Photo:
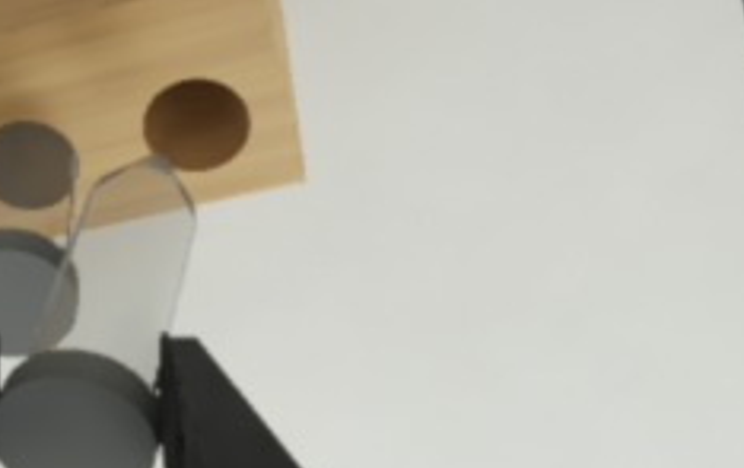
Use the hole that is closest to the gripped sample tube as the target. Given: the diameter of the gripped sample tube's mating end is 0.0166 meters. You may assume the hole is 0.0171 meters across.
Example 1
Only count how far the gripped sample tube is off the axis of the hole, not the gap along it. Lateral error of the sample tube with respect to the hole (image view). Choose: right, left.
Left

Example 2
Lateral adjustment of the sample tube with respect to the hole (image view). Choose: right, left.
Right

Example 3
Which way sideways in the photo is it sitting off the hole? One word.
left

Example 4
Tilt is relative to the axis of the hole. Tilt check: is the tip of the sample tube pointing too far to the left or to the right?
right

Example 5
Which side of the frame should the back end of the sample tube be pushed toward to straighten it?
Right

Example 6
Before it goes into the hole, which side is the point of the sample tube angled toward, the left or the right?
It's angled toward the right.

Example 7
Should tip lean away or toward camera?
toward

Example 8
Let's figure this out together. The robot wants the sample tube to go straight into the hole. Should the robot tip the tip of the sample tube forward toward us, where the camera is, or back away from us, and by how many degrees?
Forward toward us, 3 degrees.

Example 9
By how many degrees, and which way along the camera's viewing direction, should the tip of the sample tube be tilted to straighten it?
3° toward the camera
